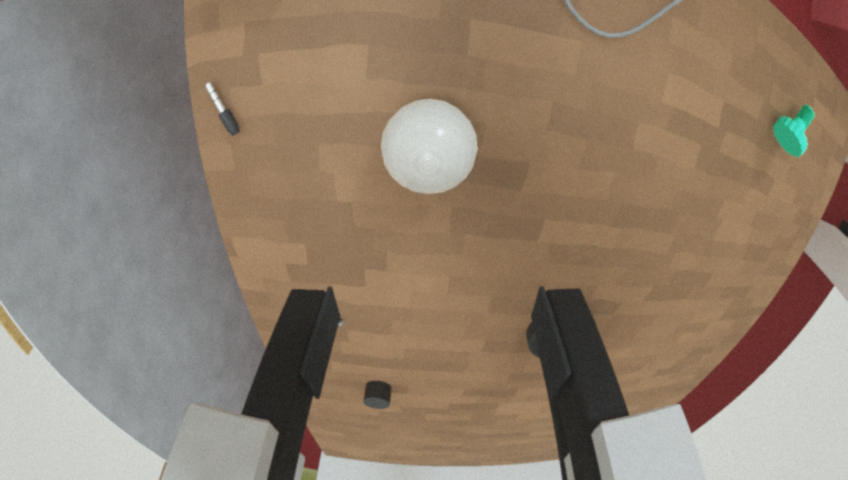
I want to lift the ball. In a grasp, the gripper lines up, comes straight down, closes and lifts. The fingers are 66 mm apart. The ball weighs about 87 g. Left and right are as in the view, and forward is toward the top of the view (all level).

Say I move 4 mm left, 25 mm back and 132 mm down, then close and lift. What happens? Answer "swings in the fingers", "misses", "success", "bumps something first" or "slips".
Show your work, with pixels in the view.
Open fingertips: [382, 189] and [476, 188]
Their height above the table: 41 mm
Way in: clear.
The fingers overlap it by 17 mm from their tips.
They meet a corner or a slope.
That's too steep for friction to hold.
Answer: slips
